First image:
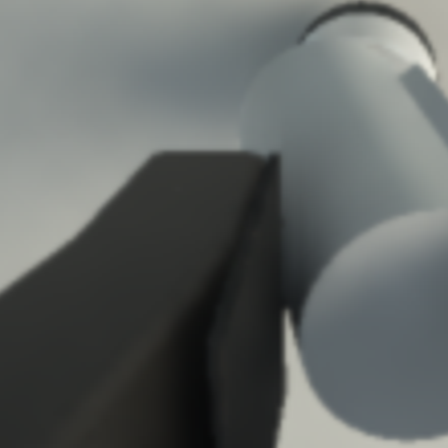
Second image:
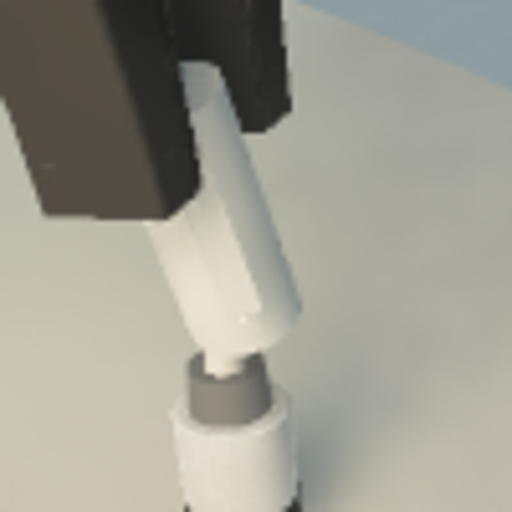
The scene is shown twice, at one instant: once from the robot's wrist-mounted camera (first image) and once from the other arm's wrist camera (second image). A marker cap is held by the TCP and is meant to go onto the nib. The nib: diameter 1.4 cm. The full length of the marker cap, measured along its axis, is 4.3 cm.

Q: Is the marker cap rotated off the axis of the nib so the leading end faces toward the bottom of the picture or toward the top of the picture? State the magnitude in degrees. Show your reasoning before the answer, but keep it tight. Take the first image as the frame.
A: Leading end at [326, 122]
30 mm back along its center line: [388, 250]
If it were straight, that would be at [301, 215]
The difference has a component of 39.3 px toward the bottom of the picture
At about 12.04 px/mm, that's 39.3 / 12.04 = 3.3 mm
Its rear end leans asin(3.3 / 30) = 6° that way, so its leading end points toward the top of the picture
=> 6 deg up

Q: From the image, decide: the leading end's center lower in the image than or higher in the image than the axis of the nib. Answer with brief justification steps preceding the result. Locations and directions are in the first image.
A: Leading end at [326, 122], nib at [351, 149]
Gap along the axis ≈ 2.4 mm
Pushed straight on, it lands at [327, 117]
Its miss has a component of 31.6 px toward the top of the picture
Scale that way ≈ 9.24 px/mm
Offset = 31.6 / 9.24 = 3.4 mm
=> Higher

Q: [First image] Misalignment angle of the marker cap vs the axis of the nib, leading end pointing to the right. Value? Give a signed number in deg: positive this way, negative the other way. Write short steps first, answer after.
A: Leading end at [326, 122]
30 mm back along its center line: [388, 250]
If it were straight, that would be at [301, 215]
The difference has a component of 86.0 px to the right
At about 12.58 px/mm, that's 86.0 / 12.58 = 6.8 mm
Its rear end leans asin(6.8 / 30) = 13° that way, so its leading end points to the left
=> -13
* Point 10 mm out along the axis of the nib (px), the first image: [346, 176]
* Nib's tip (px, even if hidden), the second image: [222, 336]
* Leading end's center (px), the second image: [247, 318]
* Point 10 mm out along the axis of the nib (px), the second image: [215, 280]
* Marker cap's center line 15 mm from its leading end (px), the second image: [218, 245]
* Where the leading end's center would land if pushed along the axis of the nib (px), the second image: [248, 331]

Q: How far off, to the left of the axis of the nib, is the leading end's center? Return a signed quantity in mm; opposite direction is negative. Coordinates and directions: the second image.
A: -4.2

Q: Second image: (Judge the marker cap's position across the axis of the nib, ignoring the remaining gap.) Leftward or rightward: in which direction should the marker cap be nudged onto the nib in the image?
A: Leftward

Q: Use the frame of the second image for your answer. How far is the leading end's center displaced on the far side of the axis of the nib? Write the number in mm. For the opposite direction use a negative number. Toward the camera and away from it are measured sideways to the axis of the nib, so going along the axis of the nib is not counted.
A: 0.5
